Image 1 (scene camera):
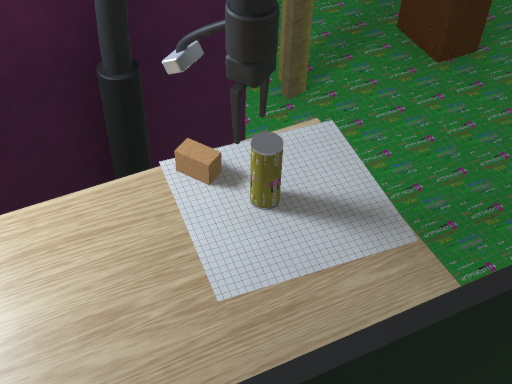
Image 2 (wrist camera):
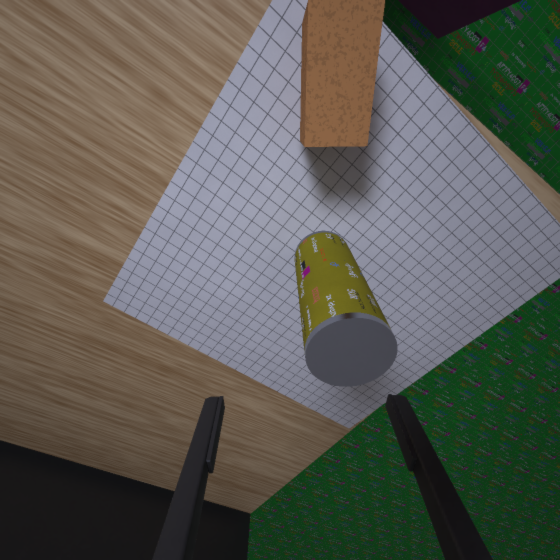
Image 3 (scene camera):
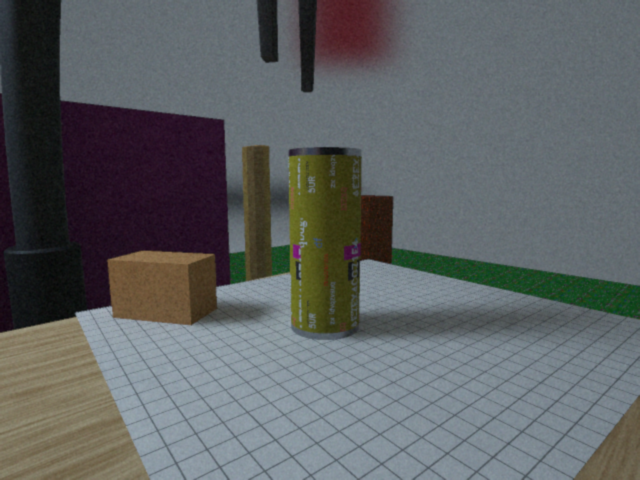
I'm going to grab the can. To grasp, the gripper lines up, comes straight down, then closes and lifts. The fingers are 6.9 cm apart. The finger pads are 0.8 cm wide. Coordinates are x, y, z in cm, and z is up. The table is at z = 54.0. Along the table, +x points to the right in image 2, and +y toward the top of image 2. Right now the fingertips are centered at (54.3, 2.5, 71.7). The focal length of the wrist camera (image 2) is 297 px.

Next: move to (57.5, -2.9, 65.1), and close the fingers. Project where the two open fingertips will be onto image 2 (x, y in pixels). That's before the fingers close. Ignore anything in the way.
(291, 373) and (389, 372)

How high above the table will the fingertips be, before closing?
11.1 cm

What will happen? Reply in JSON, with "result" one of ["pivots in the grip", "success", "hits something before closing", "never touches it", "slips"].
{"result": "never touches it"}

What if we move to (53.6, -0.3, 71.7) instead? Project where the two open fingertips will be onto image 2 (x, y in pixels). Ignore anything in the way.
(215, 441) and (361, 440)

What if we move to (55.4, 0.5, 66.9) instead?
(258, 356) and (373, 355)
